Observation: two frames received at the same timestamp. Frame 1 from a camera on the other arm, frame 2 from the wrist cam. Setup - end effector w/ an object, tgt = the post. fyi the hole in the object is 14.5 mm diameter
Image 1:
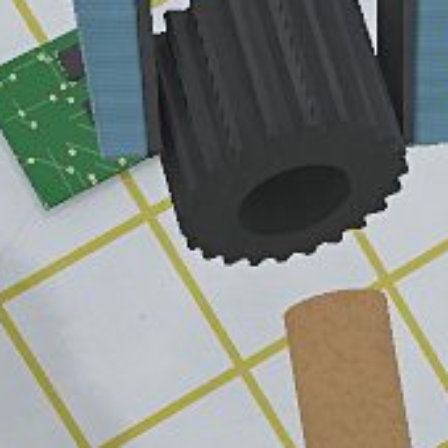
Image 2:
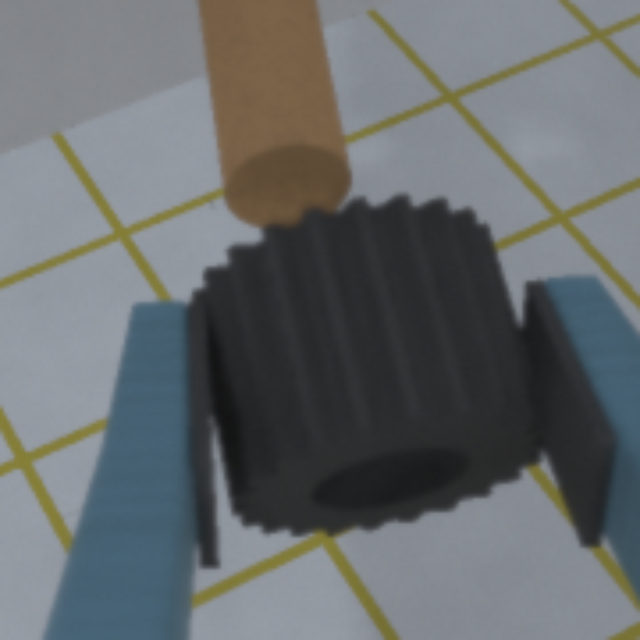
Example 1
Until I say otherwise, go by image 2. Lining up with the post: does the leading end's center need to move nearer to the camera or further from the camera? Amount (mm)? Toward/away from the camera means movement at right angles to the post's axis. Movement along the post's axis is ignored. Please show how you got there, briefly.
Image 2: leading end at [340, 279], post at [288, 189]
Image 1: leading end at [294, 201], post at [334, 307]
Let g be the gap along the axis, d the offset away from image 2's camera, and s the offset to the right in image 2
s ≈ 3.5 mm
In image 2 it looks 9.3 mm out along the axis: 0.77 g + 0.64 d - 0.01 s = 9.3
In image 1 it looks 13.2 mm out along the axis: 0.96 g - 0.27 d + 0.12 s = 13.2
Solving: g = 13.0 mm, d = -1.1 mm
So: 1.1 mm further
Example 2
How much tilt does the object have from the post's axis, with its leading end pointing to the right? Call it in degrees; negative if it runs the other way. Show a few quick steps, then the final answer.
Leading end at [340, 279]
20 mm back along its center line: [389, 473]
If it were straight, that would be at [374, 463]
The difference has a component of 13.6 px to the right
At about 11.44 px/mm, that's 13.6 / 11.44 = 1.2 mm
Its back end leans asin(1.2 / 20) = 3° that way, so its leading end points to the left
So: -3
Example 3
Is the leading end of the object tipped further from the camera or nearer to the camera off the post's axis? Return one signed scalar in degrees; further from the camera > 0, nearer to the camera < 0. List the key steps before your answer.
Leading end at [340, 279]
20 mm back along its center line: [389, 473]
If it were straight, that would be at [374, 463]
The difference has a component of 15.8 px further from the camera
At about 5.24 px/mm, that's 15.8 / 5.24 = 3.0 mm
Its back end leans asin(3.0 / 20) = 9° that way, so its leading end points nearer to the camera
So: -9
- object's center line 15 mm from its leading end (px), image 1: [262, 94]
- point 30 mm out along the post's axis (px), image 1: [295, 73]
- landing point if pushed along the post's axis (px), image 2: [320, 174]
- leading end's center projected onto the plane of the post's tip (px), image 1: [311, 306]
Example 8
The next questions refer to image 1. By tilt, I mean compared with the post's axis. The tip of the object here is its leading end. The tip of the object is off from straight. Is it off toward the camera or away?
toward
